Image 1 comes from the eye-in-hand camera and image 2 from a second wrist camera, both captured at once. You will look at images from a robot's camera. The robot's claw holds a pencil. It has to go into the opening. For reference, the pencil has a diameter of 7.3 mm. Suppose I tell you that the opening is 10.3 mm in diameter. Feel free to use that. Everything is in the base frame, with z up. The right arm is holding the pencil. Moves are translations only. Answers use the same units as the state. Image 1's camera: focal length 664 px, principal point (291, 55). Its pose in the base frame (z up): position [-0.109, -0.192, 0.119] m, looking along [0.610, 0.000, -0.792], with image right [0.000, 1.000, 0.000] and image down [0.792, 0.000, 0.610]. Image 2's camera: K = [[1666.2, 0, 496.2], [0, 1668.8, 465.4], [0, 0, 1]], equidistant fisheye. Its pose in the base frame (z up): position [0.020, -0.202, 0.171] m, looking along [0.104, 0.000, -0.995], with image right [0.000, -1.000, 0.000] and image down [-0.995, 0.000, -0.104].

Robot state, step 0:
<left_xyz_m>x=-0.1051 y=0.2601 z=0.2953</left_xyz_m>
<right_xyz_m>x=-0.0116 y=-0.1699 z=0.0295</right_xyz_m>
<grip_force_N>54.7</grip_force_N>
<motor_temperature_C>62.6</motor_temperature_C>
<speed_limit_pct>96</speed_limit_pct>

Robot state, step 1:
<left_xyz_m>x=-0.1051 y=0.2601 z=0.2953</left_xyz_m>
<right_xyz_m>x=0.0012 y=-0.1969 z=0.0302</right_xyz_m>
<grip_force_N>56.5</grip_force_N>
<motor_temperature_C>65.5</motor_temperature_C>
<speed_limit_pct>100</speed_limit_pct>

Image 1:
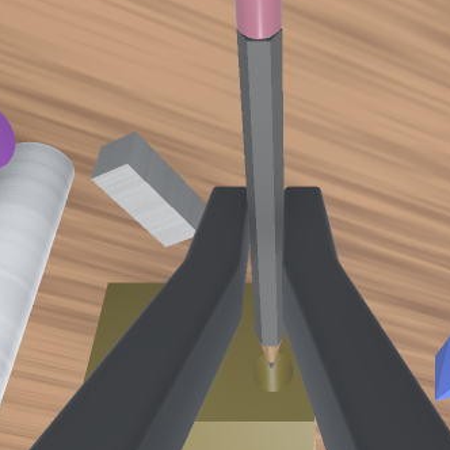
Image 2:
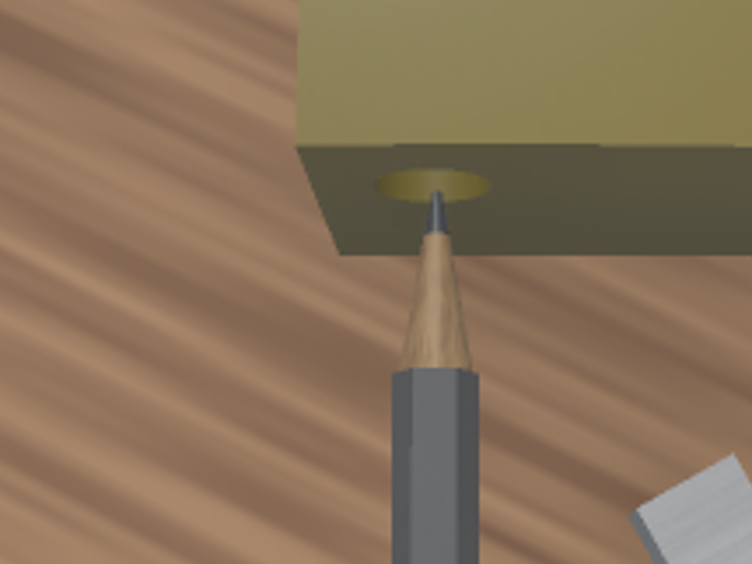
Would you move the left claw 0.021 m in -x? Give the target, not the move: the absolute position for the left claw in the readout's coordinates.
x=-0.1261 y=0.2601 z=0.2953
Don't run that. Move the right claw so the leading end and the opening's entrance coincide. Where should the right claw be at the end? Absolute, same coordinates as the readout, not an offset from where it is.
x=0.0013 y=-0.1965 z=0.0314
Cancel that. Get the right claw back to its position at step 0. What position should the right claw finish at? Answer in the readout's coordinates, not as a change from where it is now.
x=-0.0116 y=-0.1699 z=0.0295
